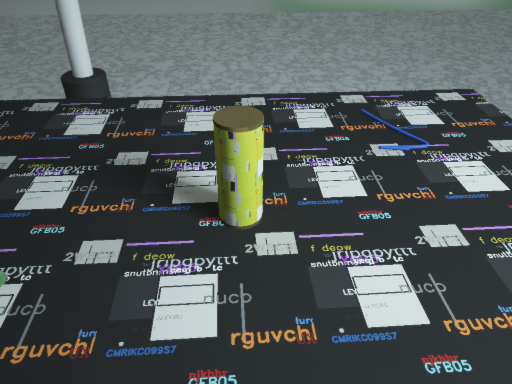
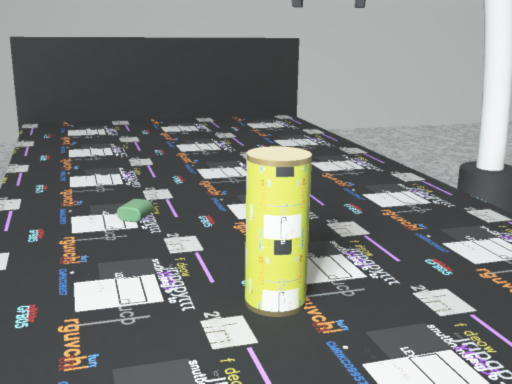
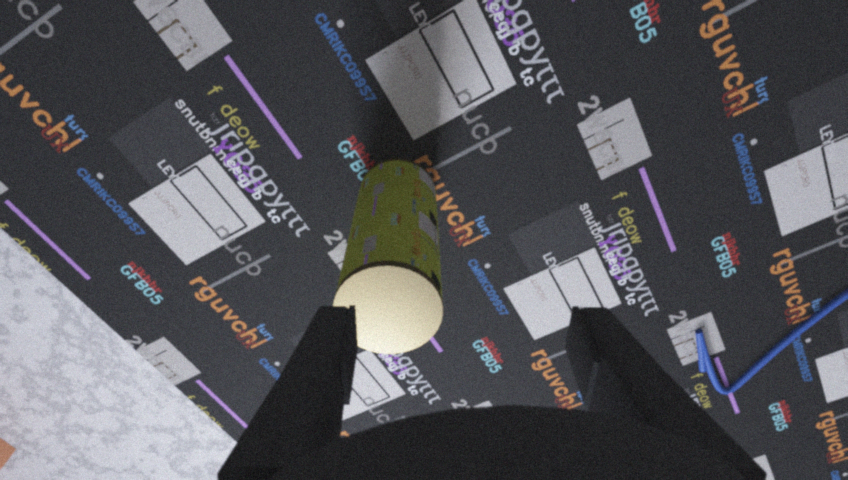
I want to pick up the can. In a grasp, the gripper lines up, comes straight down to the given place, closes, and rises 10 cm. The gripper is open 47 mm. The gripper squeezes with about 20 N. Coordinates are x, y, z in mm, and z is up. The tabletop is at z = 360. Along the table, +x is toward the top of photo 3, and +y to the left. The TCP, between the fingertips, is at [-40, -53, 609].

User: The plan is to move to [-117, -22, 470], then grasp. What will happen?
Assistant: A finger hits the can on the way in.
